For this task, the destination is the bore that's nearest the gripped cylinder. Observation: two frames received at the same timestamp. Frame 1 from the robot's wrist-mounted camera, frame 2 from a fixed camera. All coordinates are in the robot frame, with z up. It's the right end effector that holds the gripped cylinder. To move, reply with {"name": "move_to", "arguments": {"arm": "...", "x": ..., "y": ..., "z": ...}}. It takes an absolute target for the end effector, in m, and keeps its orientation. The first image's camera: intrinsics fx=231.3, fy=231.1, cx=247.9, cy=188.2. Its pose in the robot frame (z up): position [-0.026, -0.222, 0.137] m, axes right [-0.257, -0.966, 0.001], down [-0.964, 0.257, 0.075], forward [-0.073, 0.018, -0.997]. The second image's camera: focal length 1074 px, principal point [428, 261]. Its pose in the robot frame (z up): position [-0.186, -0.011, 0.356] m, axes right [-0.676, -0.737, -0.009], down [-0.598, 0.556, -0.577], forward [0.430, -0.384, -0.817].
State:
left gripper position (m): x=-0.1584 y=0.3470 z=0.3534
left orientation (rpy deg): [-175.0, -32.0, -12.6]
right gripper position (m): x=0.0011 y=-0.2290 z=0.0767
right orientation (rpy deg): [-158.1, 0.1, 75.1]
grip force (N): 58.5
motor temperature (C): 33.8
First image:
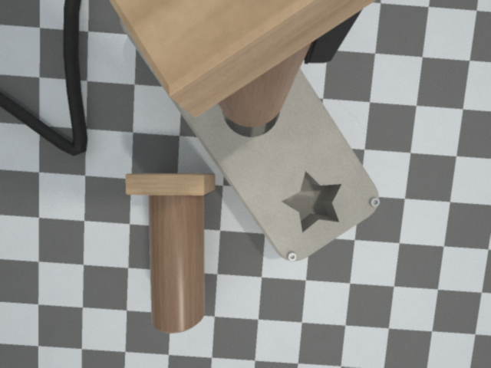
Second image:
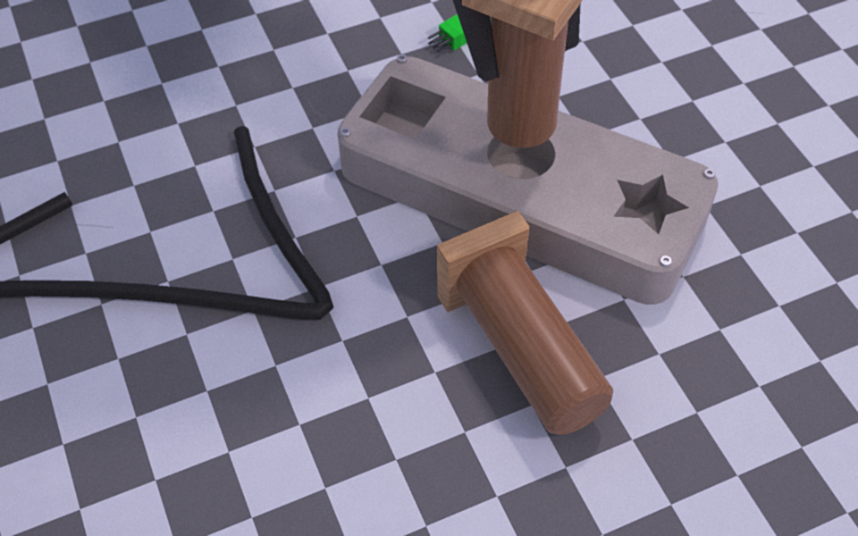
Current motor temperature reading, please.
33.8 C

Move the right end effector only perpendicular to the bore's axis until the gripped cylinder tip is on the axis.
{"name": "move_to", "arguments": {"arm": "right", "x": -0.0002, "y": -0.2288, "z": 0.0767}}
